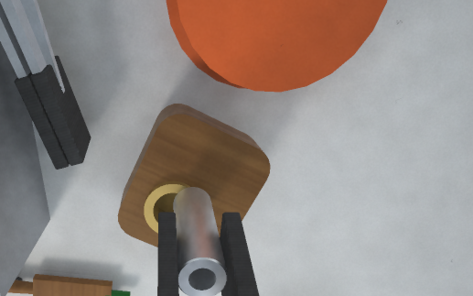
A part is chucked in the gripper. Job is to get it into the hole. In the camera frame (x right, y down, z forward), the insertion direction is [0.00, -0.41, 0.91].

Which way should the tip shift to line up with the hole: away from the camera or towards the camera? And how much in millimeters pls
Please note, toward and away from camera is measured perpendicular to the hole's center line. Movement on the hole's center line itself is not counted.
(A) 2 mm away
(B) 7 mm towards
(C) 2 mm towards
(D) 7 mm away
A
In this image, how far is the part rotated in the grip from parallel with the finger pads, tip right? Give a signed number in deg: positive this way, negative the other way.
0
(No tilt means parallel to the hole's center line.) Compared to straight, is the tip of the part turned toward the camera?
Yes
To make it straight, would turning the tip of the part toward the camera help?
No
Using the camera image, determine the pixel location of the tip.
(192, 204)
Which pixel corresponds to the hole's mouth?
(172, 211)
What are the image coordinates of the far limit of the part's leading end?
(193, 220)
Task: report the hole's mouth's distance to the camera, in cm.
16.7 cm
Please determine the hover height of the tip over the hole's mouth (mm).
1
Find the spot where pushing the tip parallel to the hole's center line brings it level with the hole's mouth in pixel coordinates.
(192, 203)
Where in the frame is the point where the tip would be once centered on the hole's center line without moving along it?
(172, 211)
